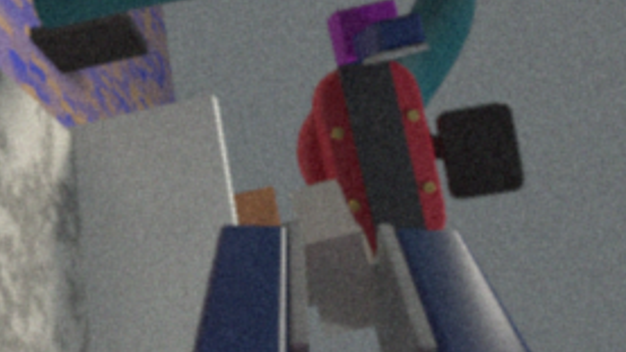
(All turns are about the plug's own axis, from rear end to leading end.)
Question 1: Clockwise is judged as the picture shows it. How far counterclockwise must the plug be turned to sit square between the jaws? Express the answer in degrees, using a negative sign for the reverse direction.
-15
